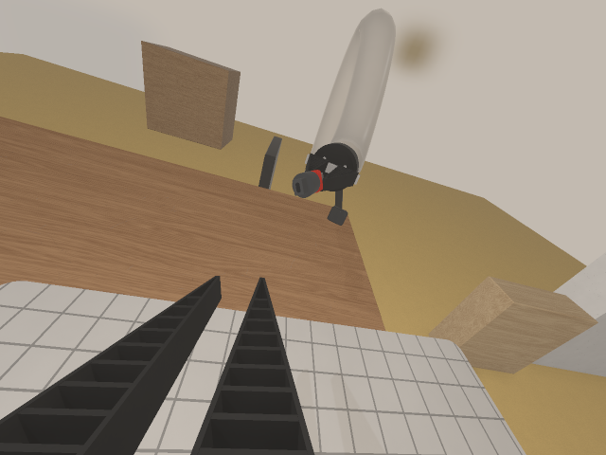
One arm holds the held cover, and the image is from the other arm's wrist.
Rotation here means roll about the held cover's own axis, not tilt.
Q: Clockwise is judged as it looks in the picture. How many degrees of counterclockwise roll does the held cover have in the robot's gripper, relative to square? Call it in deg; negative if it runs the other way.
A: 31
